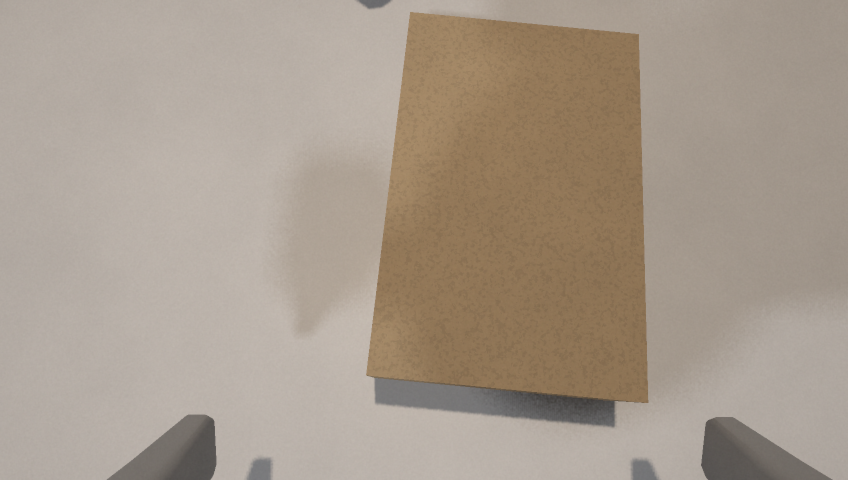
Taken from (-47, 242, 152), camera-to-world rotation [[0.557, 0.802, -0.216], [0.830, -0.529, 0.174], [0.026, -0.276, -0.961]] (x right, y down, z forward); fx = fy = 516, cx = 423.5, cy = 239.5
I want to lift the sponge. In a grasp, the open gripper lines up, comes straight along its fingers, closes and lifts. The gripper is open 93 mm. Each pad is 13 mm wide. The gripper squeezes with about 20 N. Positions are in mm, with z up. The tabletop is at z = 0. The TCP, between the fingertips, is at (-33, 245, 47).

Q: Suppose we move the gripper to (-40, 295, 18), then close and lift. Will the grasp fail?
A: Yes.

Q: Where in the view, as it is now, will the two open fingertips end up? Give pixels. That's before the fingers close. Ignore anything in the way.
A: (417, 294) and (765, 297)

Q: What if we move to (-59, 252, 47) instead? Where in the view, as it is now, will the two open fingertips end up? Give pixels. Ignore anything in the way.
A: (188, 304) and (644, 308)

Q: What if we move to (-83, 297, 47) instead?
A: (321, 108) and (726, 116)

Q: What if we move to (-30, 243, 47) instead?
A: (216, 465) and (709, 466)
